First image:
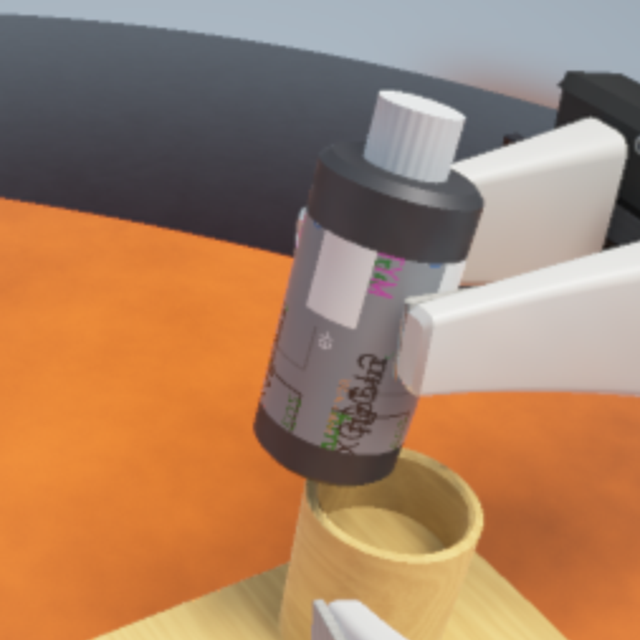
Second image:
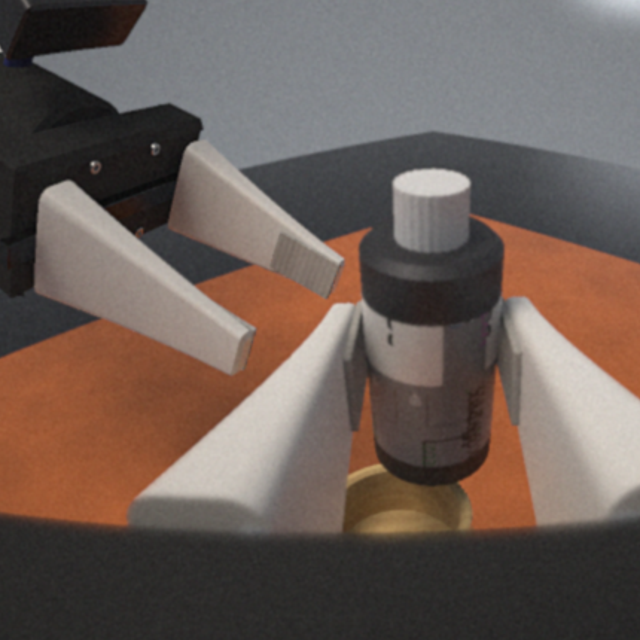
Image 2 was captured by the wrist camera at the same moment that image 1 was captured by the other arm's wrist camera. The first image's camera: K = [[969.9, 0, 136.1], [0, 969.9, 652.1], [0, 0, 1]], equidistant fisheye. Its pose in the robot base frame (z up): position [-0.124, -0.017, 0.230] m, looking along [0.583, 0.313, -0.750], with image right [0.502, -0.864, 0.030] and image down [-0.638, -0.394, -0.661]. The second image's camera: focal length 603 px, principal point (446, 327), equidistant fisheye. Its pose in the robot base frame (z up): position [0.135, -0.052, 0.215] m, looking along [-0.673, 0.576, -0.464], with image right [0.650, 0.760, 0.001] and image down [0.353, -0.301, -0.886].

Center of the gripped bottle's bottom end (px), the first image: (323, 448)
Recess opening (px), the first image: (395, 498)
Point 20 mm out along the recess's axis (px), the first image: (415, 422)
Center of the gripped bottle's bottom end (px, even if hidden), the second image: (432, 448)
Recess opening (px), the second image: (396, 510)
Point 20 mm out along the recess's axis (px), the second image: (391, 451)
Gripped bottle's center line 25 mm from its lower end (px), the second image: (431, 376)
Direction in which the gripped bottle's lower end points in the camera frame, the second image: [-0.01, 0.82, 0.57]
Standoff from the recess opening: 9.2 mm
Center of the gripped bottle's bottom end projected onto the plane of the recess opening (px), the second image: (432, 473)
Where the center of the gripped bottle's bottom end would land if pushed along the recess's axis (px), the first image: (316, 482)
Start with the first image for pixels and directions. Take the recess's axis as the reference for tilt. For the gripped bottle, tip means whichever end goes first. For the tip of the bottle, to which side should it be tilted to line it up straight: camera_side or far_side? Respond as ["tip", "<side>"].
["tip", "far_side"]
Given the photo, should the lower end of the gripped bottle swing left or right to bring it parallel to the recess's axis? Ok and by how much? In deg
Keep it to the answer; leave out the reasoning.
Right, 5.1°
